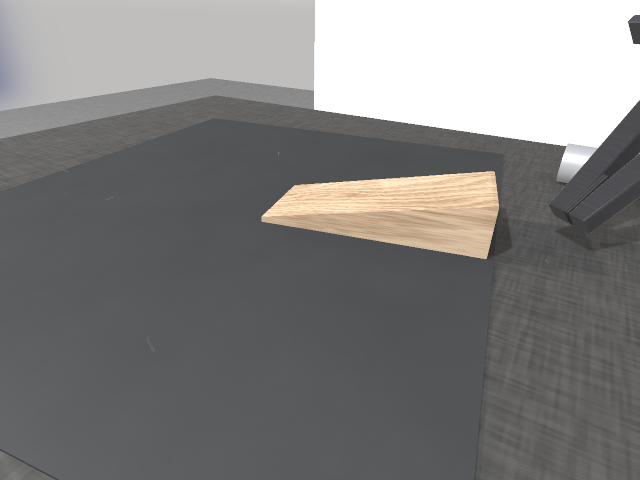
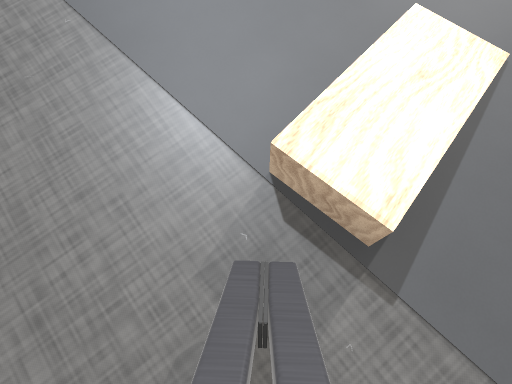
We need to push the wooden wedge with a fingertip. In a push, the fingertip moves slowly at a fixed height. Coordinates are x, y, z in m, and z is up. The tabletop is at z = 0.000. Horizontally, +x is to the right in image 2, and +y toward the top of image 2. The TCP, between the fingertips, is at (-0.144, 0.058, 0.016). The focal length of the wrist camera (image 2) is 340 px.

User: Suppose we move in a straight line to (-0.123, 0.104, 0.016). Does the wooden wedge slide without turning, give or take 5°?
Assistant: No.

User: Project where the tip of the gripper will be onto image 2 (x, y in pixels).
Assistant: (318, 152)

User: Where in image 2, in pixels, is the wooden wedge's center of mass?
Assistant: (381, 125)
